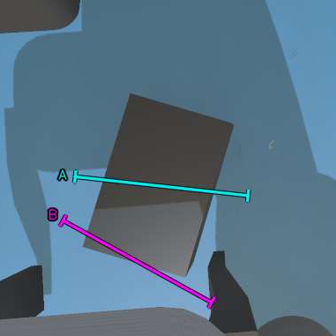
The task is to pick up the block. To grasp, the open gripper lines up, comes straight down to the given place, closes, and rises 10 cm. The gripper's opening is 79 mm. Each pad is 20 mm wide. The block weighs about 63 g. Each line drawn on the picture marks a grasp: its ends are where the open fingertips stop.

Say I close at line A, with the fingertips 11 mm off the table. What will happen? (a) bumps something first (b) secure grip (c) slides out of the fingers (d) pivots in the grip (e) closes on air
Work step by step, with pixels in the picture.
Open fingertips: [75, 176] and [248, 195]
Way in: clear.
The fingers overlap it by 12 mm from their tips.
Width at the pads: 49 mm
Once gripped, the pads press on it about 10° from head-on.
Weight: about 63 g
Center of mass: [163, 182], 2 mm horizontally from the middle of where it's gripped
The pads can hold that.
Answer: b
